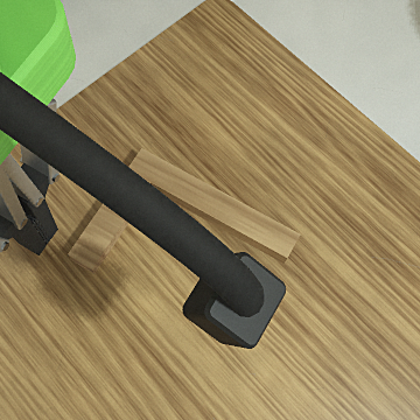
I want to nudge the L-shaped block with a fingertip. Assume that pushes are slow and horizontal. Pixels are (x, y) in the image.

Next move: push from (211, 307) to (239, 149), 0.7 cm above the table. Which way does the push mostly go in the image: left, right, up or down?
up

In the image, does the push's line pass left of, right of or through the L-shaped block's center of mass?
Right of it

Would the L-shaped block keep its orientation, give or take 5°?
No.
